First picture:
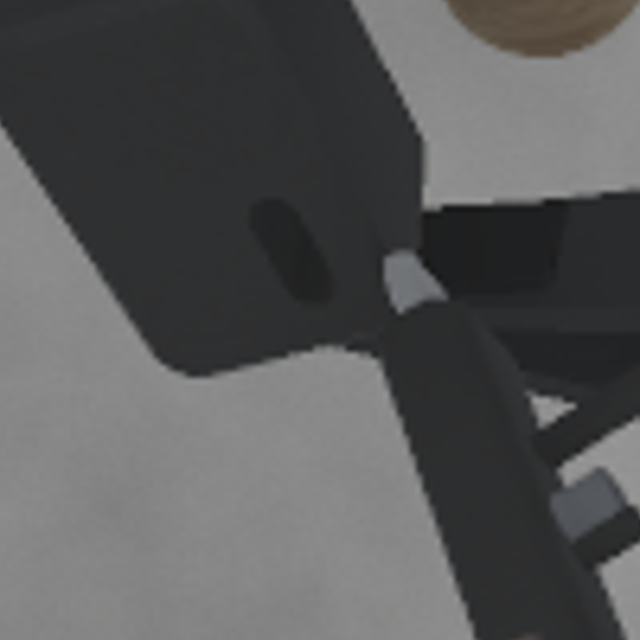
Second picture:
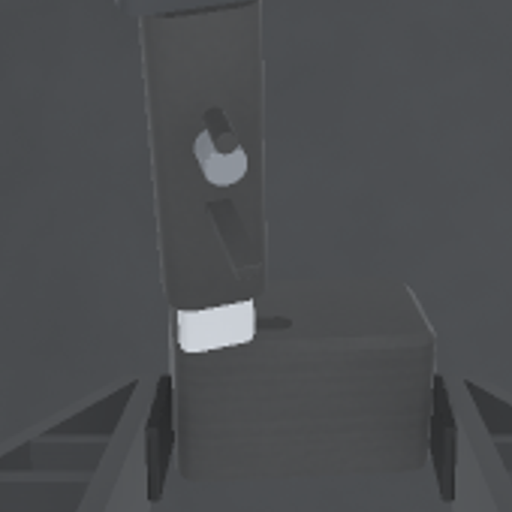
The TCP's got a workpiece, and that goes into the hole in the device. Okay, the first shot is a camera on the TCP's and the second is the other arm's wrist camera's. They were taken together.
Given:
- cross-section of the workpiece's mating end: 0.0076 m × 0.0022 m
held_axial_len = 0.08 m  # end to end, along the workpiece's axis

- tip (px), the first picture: x=422, y=291
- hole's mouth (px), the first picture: x=293, y=253
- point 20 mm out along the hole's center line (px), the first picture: x=259, y=477
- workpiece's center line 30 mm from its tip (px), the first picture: x=542, y=614
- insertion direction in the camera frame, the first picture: [-0.02, -0.79, 0.61]
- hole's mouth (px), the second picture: x=252, y=324
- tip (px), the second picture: x=217, y=340
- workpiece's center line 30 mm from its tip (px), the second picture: x=203, y=76
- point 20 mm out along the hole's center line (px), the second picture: x=252, y=138
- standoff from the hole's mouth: 1.4 mm
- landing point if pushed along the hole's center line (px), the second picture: x=217, y=353
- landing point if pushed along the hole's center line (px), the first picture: x=424, y=276
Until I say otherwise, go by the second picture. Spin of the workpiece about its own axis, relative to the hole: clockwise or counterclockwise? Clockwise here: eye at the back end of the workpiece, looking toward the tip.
counterclockwise
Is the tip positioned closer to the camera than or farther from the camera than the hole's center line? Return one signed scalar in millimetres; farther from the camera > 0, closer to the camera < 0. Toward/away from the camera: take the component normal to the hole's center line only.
-7.4
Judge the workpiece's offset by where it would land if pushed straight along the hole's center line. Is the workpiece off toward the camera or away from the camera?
toward the camera
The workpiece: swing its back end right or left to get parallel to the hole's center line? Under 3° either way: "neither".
neither
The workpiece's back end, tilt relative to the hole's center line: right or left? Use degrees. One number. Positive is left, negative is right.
1
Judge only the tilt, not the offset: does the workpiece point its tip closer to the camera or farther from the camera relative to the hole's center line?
farther
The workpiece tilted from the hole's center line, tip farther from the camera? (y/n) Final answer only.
yes
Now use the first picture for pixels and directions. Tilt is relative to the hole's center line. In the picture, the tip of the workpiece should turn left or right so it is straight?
right
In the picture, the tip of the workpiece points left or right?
left
